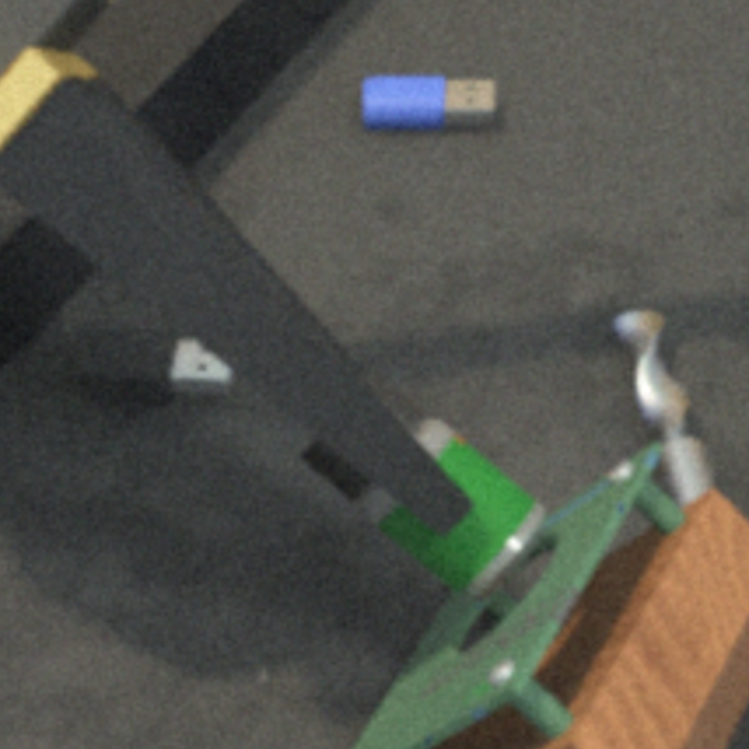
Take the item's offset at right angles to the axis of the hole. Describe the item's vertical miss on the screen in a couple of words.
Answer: Too far up
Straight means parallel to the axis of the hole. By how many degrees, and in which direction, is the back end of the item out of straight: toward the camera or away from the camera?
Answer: 6°, away from the camera
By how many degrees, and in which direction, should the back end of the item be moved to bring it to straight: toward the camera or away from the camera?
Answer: 6°, toward the camera
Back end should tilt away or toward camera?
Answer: toward
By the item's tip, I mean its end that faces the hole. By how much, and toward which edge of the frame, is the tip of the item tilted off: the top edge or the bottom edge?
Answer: 3° toward the top edge
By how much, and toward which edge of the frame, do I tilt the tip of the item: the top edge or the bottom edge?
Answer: 3° toward the bottom edge
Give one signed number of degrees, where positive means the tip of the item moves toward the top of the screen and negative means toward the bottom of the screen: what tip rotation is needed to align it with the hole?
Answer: -3
